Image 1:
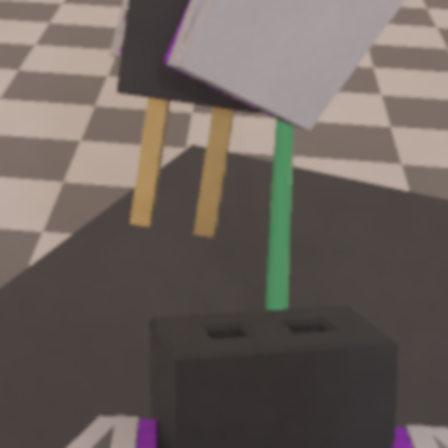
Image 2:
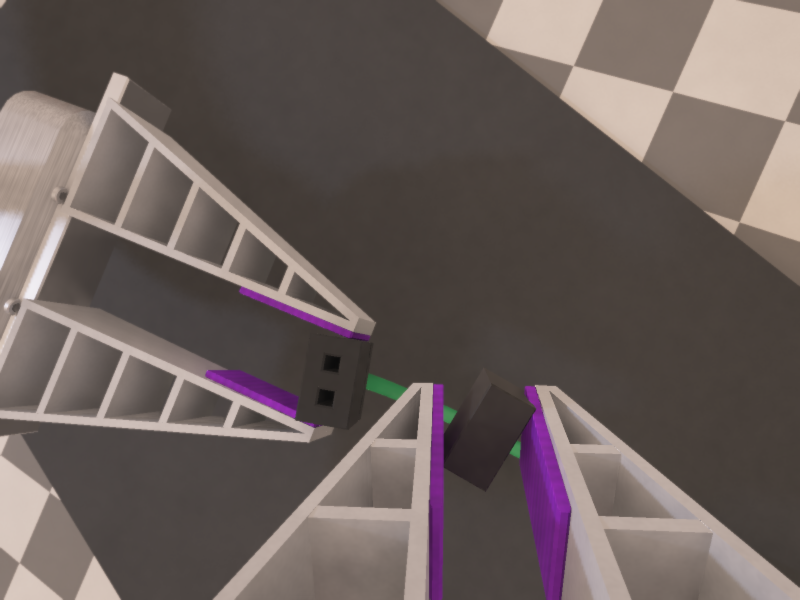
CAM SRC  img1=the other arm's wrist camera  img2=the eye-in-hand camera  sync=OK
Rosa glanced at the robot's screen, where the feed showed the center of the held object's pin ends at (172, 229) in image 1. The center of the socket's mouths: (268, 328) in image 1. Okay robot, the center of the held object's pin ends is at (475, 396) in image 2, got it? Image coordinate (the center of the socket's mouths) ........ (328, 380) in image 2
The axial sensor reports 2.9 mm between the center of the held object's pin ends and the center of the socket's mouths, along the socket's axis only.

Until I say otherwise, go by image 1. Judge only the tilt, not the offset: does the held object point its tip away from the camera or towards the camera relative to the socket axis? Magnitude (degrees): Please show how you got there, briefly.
Tip at (172, 229)
10 mm back along its center line: (184, 149)
If it were straight, that would be at (172, 148)
The difference has a component of 0.8 px away from the camera
At about 1.12 px/mm, that's 0.8 / 1.12 = 0.7 mm
Its rear end leans asin(0.7 / 10) = 4° that way, so its tip points towards the camera
=> 4° towards
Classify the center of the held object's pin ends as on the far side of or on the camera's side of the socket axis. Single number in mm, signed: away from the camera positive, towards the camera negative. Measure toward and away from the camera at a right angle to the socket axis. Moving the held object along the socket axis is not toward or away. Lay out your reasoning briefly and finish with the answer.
Tip at (172, 229), socket at (268, 328)
Gap along the axis ≈ 2.9 mm
Pushed straight in, it lands at (173, 252)
Its miss has a component of 74.5 px away from the camera
Scale that way ≈ 2.31 px/mm
Offset = 74.5 / 2.31 = 32.3 mm
=> 32.3
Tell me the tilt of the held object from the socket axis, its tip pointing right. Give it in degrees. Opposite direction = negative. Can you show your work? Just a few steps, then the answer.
Tip at (172, 229)
10 mm back along its center line: (184, 149)
If it were straight, that would be at (172, 148)
The difference has a component of 12.4 px right
At about 8.21 px/mm, that's 12.4 / 8.21 = 1.5 mm
Its rear end leans asin(1.5 / 10) = 9° that way, so its tip points left
=> -9
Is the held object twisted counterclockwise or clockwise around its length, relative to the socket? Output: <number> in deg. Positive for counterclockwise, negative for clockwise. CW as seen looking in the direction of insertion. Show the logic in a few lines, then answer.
Across its tip, its midline runs from (132, 222) to (214, 236)
Matched to the socket, that would run from (131, 224) to (213, 233)
So it's rolled about 21° clockwise
=> -21
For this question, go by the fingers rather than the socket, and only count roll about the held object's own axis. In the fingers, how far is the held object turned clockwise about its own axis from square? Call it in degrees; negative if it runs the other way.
30
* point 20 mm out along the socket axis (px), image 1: (270, 117)
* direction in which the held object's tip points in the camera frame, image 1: [-0.14, 0.98, 0.15]
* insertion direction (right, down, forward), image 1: [0.02, 0.98, 0.21]
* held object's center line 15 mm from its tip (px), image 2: (481, 414)
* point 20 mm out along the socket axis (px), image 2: (309, 385)
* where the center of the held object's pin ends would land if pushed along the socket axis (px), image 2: (474, 395)
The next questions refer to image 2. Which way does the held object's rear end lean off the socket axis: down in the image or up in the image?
down
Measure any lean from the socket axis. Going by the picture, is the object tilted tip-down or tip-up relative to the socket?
tip-up
